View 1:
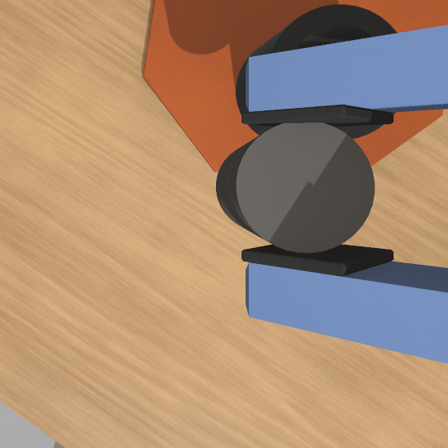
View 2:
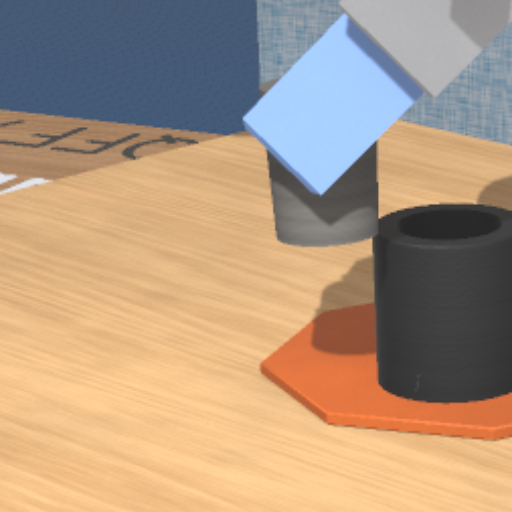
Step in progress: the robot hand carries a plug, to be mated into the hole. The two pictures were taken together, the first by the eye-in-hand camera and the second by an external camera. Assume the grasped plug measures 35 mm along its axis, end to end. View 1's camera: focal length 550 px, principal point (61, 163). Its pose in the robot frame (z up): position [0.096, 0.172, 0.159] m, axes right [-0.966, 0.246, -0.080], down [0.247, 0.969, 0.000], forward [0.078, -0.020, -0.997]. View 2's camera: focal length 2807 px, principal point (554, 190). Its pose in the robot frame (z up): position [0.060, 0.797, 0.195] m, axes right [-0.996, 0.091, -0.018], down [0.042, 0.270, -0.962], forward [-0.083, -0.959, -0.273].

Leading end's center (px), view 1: (261, 187)
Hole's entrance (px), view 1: (339, 72)
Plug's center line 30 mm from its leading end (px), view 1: (297, 186)
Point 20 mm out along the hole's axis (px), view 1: (376, 57)
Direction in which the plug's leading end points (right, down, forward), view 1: [0.12, 0.05, 0.99]
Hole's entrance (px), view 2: (449, 224)
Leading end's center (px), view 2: (327, 234)
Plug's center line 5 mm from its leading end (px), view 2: (326, 212)
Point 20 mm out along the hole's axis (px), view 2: (446, 142)
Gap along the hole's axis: 6.0 mm
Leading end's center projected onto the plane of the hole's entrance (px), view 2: (328, 259)
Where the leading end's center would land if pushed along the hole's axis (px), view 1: (255, 186)
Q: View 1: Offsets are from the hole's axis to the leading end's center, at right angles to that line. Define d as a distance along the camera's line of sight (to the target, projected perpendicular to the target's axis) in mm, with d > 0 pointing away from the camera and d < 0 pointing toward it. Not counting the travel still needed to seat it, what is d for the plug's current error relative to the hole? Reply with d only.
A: -26.7
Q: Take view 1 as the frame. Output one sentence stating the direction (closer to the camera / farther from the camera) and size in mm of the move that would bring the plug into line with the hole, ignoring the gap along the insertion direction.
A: Move it 26.7 mm farther from the camera.
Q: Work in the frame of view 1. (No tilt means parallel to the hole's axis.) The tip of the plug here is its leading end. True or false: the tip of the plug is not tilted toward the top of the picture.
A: True
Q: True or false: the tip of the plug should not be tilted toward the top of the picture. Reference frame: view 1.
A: False
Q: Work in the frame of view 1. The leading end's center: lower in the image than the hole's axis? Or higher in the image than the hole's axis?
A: Lower
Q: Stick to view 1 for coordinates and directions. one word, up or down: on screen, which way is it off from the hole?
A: down
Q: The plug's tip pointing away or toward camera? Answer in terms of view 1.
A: away
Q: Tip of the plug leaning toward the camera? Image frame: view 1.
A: No
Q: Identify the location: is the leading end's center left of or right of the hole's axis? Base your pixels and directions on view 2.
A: Left
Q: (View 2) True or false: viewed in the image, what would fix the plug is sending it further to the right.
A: True
